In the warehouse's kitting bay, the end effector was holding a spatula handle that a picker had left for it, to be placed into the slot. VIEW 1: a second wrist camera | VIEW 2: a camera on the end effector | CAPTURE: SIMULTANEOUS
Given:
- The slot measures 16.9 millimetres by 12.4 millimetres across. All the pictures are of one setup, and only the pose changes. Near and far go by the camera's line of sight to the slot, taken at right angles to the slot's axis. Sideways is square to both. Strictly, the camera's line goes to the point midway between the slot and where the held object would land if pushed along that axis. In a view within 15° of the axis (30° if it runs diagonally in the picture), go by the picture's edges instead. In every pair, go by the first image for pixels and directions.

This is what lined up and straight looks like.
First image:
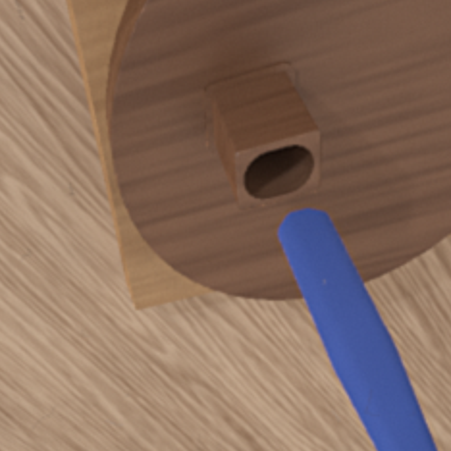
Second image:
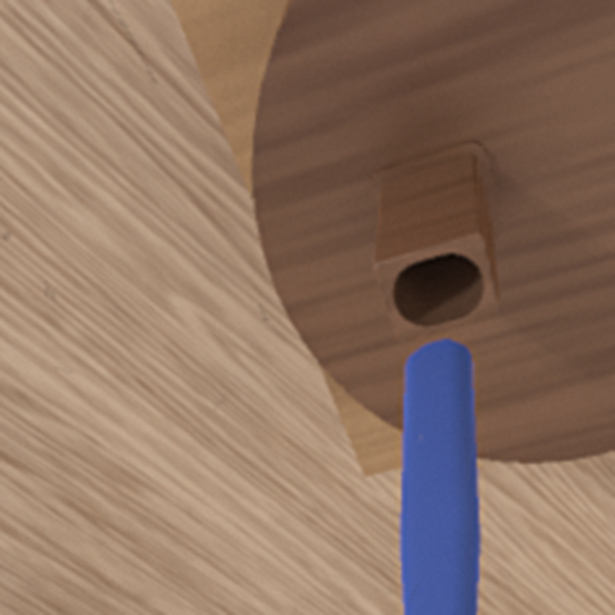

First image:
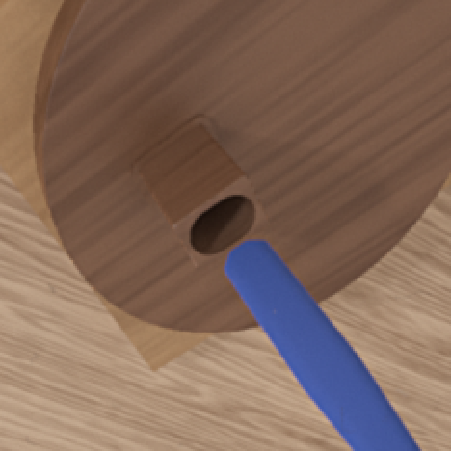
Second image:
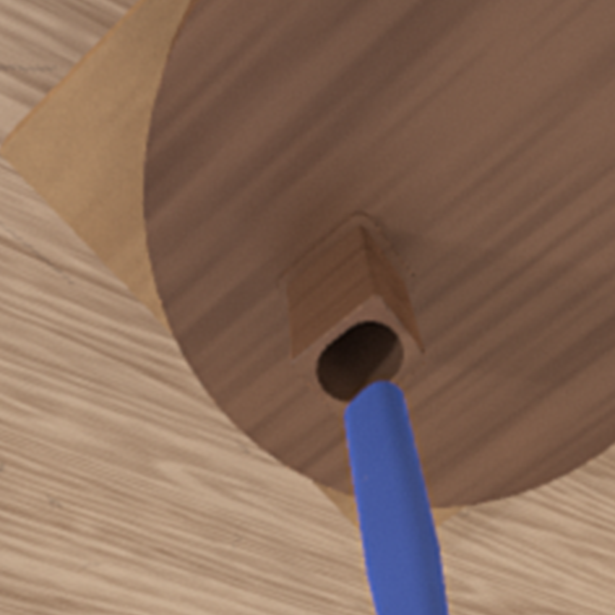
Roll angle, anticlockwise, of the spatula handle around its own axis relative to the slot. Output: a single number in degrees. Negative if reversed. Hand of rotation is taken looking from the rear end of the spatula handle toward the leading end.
0

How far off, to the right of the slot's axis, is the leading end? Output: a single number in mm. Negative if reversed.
0
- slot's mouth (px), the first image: (222,225)

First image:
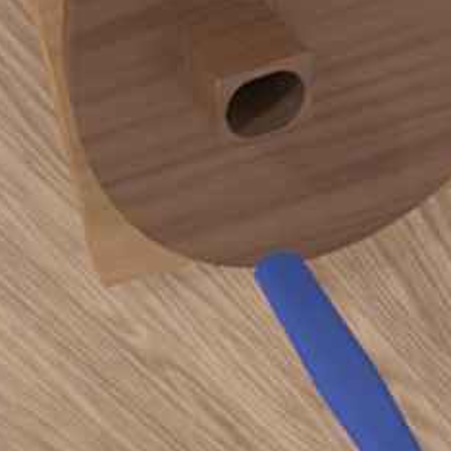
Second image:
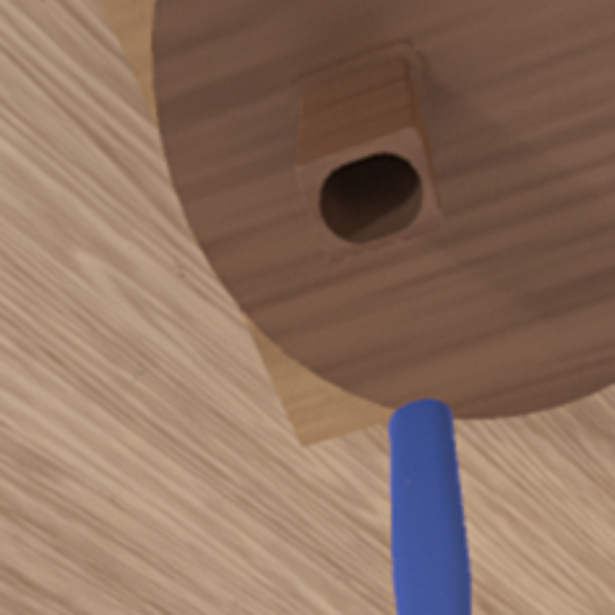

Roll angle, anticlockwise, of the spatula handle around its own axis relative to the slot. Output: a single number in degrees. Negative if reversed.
-2

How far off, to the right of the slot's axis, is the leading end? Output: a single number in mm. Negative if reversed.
-15
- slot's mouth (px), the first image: (265,104)
